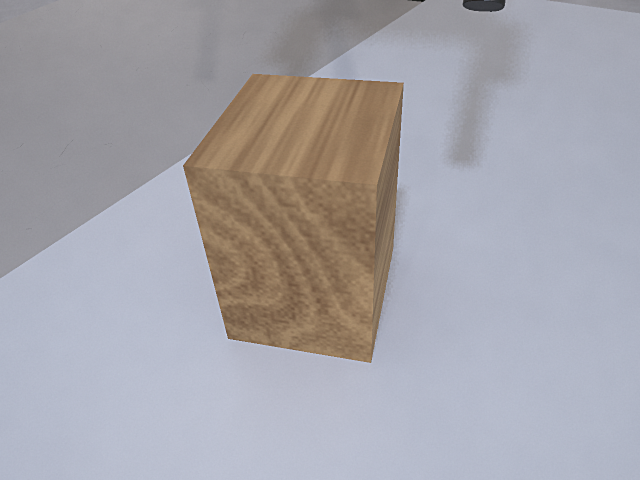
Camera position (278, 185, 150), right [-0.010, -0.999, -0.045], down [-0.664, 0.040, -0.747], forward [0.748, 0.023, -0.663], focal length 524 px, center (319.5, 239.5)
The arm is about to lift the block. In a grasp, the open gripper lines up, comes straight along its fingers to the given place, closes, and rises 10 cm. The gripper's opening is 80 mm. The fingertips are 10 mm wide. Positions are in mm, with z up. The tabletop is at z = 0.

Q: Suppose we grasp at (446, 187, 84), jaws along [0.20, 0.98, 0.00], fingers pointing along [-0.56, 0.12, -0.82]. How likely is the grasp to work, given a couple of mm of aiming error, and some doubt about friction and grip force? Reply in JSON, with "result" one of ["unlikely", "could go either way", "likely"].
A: {"result": "unlikely"}
